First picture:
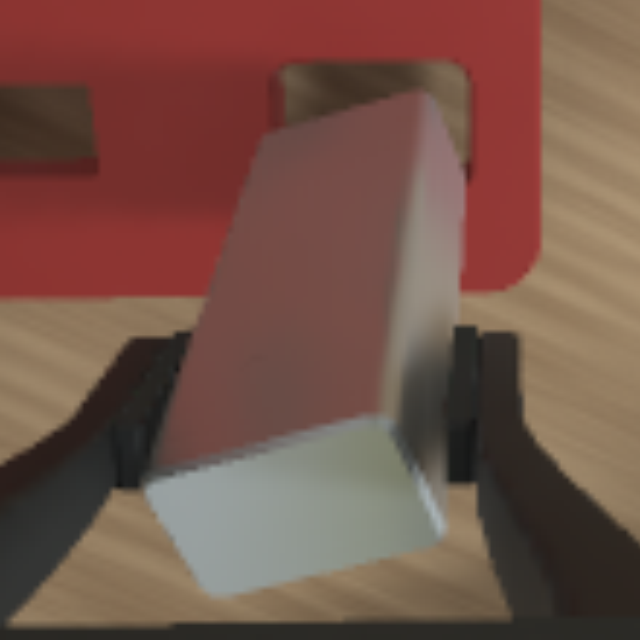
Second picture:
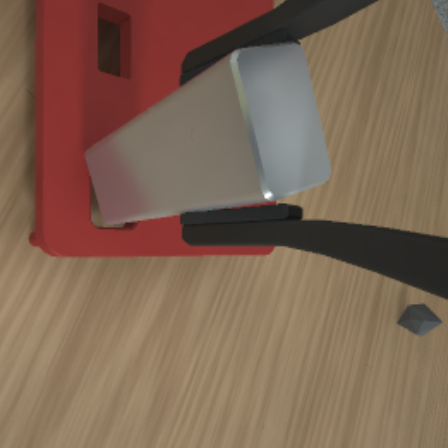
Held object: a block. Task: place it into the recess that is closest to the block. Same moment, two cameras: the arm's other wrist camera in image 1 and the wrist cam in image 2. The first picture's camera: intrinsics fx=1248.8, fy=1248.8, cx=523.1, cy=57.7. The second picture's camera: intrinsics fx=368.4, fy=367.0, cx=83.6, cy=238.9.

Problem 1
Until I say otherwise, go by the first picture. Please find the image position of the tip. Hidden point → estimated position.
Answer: [364, 161]
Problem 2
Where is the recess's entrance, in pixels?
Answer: [372, 127]
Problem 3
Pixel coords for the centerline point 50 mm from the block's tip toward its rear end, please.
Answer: [301, 477]
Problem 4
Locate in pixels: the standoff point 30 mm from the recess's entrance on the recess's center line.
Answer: [341, 236]
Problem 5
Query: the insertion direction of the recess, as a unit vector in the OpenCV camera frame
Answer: [-0.01, -0.30, 0.95]
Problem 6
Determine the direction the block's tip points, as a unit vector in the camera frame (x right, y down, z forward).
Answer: [-0.01, -0.45, 0.90]
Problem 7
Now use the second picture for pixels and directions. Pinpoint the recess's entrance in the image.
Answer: [115, 188]
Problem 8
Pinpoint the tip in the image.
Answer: [116, 182]
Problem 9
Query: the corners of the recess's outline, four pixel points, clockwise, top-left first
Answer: [91, 145], [136, 152], [137, 228], [91, 226]
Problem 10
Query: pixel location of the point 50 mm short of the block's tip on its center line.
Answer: [264, 126]
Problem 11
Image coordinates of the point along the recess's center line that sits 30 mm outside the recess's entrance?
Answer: [193, 168]
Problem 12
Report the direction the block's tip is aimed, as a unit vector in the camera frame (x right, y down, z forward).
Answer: [-0.37, 0.03, 0.93]
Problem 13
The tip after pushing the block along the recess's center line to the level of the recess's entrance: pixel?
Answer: [107, 184]
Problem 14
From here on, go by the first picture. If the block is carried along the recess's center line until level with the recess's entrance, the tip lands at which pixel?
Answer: [367, 147]
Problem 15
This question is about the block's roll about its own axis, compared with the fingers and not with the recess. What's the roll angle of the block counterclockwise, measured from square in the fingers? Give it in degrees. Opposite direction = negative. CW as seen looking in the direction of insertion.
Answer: 17
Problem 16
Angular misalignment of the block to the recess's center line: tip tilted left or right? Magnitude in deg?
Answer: Left, 2°
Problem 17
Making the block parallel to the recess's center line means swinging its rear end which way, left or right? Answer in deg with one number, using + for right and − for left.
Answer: -2
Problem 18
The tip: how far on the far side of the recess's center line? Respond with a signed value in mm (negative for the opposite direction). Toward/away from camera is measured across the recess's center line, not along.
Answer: 3
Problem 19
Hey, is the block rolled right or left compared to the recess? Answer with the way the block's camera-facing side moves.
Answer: Left
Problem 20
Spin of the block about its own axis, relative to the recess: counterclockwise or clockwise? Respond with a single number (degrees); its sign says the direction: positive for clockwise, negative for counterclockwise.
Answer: -17
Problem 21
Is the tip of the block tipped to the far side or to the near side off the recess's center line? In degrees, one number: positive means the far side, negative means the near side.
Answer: -8
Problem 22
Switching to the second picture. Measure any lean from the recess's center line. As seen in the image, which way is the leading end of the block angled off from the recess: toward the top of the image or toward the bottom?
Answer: bottom
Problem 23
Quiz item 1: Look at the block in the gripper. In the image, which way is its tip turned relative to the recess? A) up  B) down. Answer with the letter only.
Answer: B
